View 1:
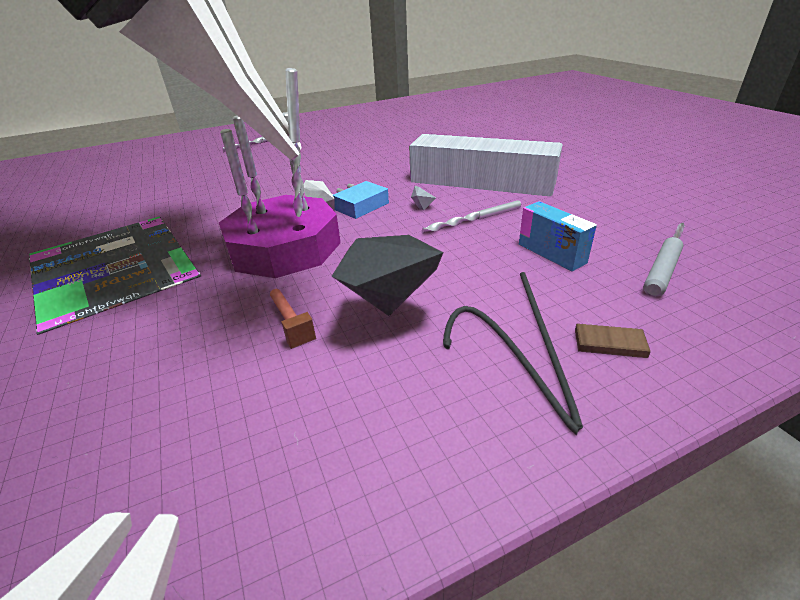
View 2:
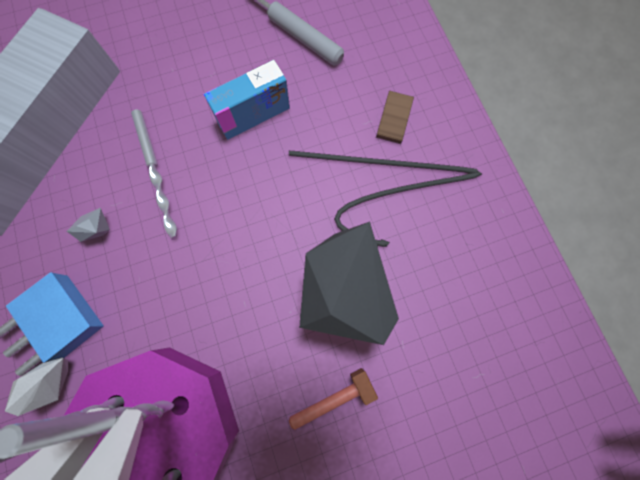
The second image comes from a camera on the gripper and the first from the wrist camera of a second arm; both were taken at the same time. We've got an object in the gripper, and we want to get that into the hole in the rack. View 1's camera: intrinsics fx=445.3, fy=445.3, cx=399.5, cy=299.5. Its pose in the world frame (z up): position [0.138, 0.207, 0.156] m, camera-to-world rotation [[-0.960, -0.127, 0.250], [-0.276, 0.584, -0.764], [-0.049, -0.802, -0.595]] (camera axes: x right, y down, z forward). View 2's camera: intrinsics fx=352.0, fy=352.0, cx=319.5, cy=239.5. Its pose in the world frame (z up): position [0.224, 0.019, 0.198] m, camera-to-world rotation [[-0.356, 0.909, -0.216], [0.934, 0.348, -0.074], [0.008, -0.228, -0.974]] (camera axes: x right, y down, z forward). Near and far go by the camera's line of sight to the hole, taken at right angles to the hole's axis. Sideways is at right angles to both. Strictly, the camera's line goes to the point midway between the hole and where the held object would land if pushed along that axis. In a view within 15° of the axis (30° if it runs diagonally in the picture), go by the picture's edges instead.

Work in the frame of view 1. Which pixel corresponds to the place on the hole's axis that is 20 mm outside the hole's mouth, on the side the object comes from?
(292, 199)
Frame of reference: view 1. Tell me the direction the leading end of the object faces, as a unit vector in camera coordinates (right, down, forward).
[-0.09, 0.81, 0.58]
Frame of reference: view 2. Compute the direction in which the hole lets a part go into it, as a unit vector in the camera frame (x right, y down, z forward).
[-0.01, 0.23, 0.97]
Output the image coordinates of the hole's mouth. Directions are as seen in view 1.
(298, 227)
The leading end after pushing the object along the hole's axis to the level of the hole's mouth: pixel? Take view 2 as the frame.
(173, 403)
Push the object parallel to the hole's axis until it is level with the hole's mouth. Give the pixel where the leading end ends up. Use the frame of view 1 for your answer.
(300, 225)
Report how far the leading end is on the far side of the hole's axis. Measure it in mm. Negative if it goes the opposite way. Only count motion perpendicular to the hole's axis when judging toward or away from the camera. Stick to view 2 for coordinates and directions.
2.2
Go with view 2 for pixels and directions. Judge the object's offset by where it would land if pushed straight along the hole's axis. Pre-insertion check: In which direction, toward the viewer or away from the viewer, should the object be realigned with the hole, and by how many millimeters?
Toward the viewer, 2.2 mm
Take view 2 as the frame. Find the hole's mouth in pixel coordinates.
(179, 405)
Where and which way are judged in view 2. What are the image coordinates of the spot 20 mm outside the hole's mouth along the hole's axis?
(161, 417)
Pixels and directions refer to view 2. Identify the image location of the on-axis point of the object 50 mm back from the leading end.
(101, 421)
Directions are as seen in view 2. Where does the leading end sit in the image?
(166, 407)
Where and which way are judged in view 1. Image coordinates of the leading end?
(298, 214)
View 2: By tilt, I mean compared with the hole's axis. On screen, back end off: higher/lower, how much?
Higher, 7°
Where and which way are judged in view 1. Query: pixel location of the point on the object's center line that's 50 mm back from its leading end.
(294, 136)
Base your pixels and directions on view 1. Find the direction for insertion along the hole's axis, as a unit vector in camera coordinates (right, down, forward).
[0.05, 0.80, 0.60]
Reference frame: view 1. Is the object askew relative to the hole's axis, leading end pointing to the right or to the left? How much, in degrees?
left, 8°
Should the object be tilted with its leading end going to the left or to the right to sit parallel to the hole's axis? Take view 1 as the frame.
right
